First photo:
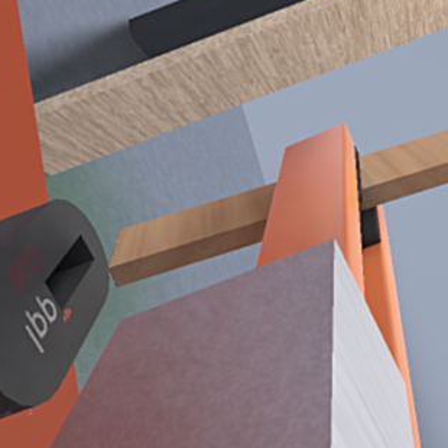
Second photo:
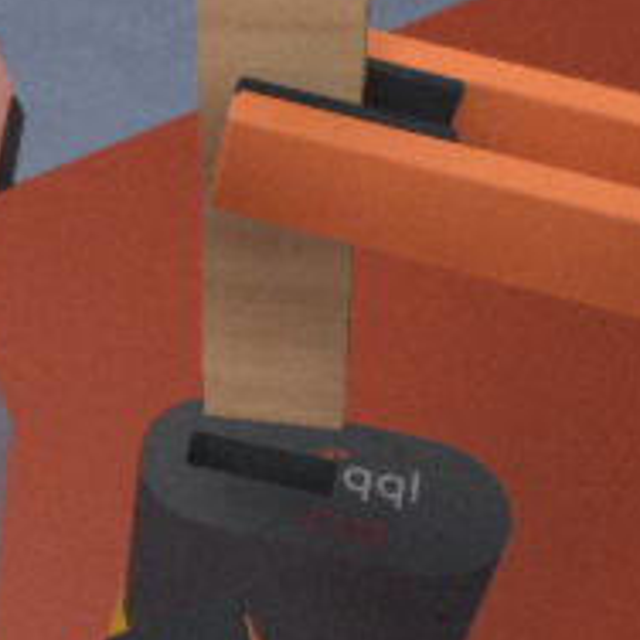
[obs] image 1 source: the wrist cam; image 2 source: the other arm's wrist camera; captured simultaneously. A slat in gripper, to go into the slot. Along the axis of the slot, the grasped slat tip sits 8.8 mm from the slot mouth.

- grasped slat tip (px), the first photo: (118, 256)
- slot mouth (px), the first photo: (71, 269)
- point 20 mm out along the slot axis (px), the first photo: (175, 232)
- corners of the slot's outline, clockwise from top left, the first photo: (80, 233), (95, 259), (61, 311), (44, 282)
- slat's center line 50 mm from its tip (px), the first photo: (383, 174)
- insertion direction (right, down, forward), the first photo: [-0.94, 0.34, 0.06]
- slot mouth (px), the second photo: (261, 462)
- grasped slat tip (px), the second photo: (274, 412)
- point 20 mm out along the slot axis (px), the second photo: (284, 351)
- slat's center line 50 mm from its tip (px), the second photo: (282, 30)
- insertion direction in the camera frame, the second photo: [-0.03, 0.69, 0.73]
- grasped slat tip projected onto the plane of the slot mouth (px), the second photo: (264, 459)
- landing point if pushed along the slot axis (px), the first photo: (72, 273)
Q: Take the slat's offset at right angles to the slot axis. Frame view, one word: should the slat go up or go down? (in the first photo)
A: up
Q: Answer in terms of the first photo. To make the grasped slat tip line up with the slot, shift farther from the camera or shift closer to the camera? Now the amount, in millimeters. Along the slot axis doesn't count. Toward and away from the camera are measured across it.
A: farther, 0.1 mm
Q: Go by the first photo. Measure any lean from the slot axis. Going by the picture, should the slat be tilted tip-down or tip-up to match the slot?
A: tip-down
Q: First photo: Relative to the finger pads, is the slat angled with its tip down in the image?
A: no
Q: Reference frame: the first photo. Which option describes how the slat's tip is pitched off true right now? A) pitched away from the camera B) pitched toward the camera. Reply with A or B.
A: B
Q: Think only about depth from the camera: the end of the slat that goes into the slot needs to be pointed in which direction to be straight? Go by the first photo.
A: Away from the camera
